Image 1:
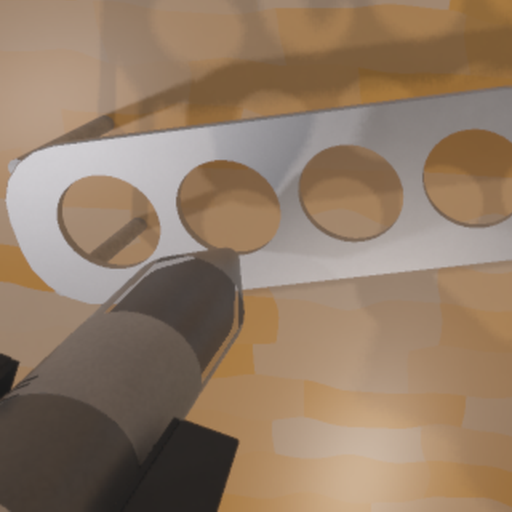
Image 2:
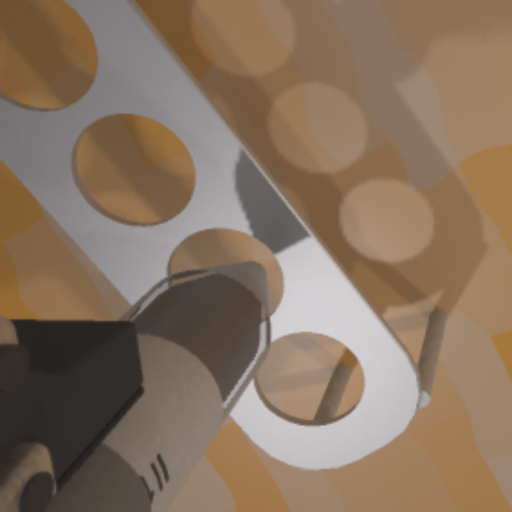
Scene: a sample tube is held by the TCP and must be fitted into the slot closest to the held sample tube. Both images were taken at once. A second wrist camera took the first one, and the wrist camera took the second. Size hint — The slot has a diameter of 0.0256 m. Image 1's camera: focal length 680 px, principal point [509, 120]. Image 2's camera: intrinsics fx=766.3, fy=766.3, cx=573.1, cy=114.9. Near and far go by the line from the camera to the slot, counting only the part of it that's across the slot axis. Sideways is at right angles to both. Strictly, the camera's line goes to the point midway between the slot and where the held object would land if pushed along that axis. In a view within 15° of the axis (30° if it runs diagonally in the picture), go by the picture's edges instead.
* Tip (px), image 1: [226, 258]
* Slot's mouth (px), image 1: [228, 209]
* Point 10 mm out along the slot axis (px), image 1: [210, 227]
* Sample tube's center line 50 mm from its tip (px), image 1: [110, 397]
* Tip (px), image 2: [252, 273]
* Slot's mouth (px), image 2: [225, 280]
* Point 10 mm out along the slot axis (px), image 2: [207, 304]
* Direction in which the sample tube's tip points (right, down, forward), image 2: [-0.01, -0.27, 0.96]
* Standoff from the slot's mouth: 7 mm
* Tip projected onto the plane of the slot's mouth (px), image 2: [263, 259]
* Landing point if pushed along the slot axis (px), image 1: [237, 245]

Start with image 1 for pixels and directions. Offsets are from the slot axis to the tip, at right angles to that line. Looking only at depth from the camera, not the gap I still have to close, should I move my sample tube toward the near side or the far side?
Toward the near side.

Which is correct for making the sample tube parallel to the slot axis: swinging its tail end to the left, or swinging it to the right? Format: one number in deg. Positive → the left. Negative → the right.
0

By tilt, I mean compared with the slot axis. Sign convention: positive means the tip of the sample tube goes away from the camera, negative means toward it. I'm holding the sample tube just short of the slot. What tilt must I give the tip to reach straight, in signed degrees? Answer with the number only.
-2

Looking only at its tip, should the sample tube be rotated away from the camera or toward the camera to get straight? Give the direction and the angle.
Toward the camera, 2°

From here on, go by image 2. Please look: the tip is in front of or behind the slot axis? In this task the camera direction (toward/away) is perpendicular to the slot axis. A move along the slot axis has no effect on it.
In front
